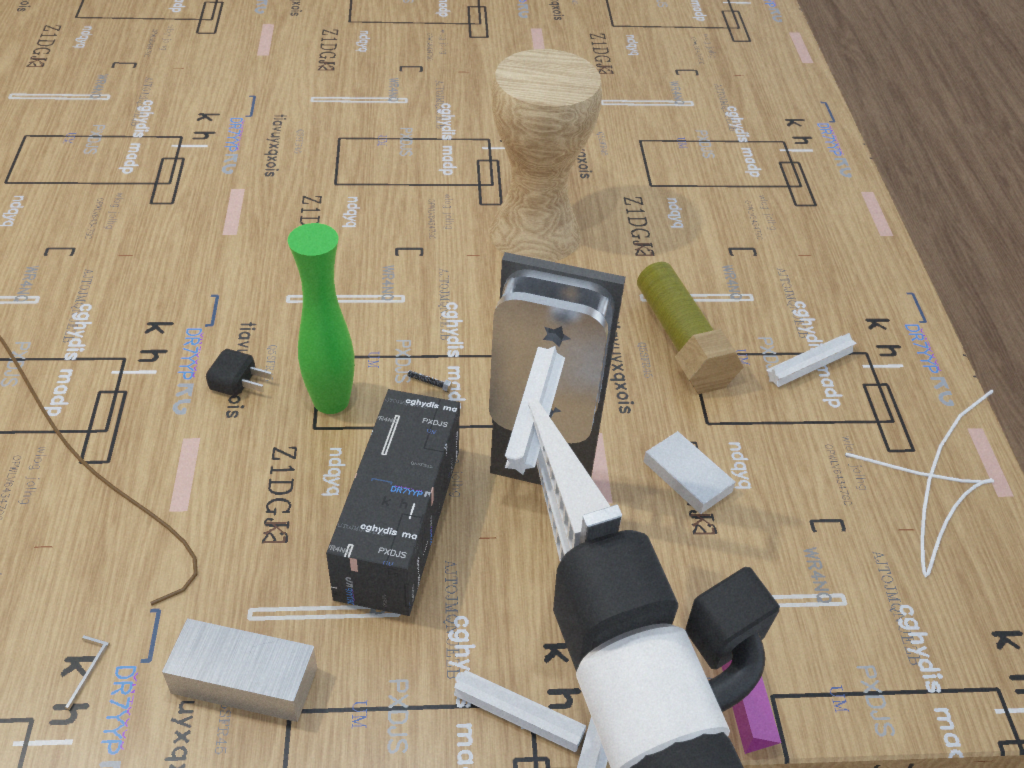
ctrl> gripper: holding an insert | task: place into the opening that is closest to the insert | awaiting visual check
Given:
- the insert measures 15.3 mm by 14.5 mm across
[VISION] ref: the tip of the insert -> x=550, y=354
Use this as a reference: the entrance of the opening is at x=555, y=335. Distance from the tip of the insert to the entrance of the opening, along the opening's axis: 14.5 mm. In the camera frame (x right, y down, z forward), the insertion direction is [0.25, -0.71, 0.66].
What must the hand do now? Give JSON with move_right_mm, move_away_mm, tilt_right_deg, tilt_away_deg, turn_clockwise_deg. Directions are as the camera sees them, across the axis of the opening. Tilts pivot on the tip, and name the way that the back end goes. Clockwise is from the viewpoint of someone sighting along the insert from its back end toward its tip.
{"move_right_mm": -0.2, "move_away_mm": 0.0, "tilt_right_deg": -1, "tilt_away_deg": -1, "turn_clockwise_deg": 2}
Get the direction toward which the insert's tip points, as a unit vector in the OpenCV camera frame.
[0.23, -0.73, 0.65]
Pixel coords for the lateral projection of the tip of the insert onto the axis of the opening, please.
x=549, y=354
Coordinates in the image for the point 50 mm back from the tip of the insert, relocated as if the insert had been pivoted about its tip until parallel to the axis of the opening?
x=527, y=424
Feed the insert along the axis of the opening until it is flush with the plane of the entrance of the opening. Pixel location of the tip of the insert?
x=556, y=335
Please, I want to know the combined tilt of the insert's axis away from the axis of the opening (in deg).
2°
